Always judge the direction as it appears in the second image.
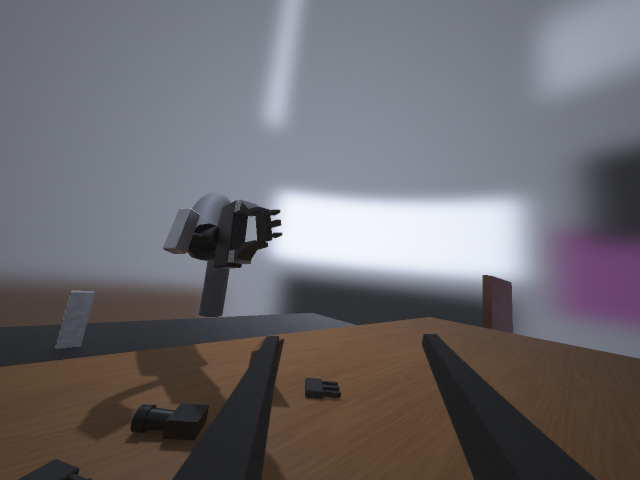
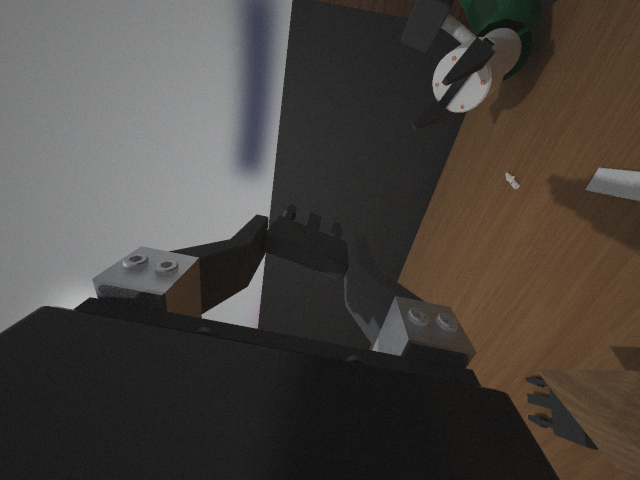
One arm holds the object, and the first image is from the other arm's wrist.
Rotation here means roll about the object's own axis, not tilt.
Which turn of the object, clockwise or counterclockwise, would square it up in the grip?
counterclockwise
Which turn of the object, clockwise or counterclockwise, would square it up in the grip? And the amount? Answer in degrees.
counterclockwise, 11°
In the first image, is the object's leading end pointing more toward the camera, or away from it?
toward
